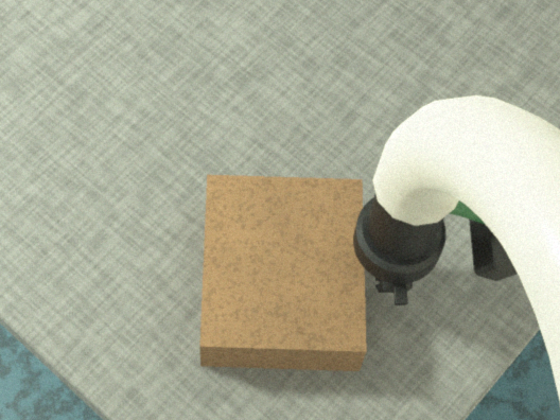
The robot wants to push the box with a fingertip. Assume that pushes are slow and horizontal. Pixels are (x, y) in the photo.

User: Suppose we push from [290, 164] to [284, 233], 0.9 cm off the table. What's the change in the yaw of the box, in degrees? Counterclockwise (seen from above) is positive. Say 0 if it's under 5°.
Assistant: 0
